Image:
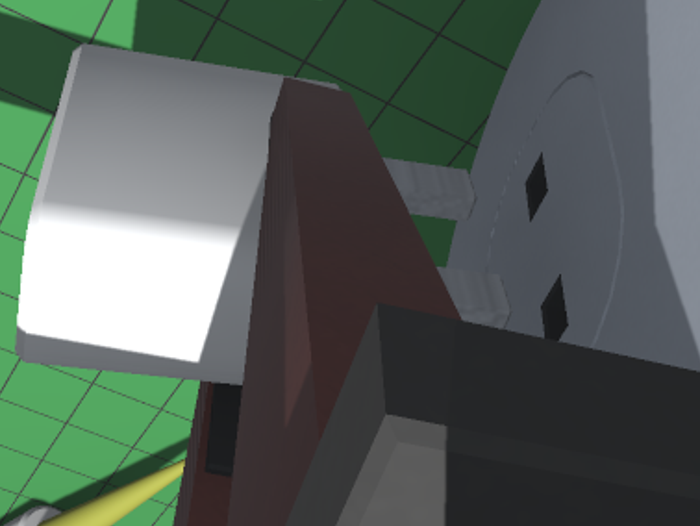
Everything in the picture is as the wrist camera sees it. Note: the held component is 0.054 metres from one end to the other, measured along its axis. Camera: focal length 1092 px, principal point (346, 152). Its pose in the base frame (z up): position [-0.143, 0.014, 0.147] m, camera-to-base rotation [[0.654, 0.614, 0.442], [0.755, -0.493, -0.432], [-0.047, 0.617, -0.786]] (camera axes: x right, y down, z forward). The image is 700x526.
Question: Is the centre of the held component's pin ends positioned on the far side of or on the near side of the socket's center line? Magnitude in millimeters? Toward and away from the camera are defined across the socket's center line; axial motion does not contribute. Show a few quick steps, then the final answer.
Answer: Tip at (485, 247), socket at (544, 246)
Gap along the axis ≈ 4.3 mm
Pushed straight in, it lands at (517, 255)
Its miss has a component of 23.7 px to the far side
Scale that way ≈ 2.7 px/mm
Offset = 23.7 / 2.7 = 8.8 mm
Answer: Far side, 8.8 mm
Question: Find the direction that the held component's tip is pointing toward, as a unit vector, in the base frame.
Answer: [0.81, 0.58, -0.11]
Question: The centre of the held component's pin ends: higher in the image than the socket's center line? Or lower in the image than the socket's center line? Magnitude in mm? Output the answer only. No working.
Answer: Lower, 1.8 mm
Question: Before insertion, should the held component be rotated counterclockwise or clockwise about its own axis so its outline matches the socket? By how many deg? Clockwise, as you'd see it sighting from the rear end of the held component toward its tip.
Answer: Clockwise, 6°
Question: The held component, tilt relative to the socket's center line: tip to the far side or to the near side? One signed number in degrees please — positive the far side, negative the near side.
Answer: 3
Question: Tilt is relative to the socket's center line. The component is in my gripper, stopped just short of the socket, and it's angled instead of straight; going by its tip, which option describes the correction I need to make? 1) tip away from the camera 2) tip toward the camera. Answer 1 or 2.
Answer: 2
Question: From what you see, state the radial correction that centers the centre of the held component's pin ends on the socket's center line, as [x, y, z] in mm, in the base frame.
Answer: [-3.8, 6.0, 5.6]
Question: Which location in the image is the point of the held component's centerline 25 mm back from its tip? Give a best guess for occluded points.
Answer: (289, 220)
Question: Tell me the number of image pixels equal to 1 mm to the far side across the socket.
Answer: 2.9
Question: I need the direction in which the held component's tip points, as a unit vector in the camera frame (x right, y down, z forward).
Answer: [0.97, 0.14, 0.19]
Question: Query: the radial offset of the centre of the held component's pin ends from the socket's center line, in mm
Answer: 9.0 mm
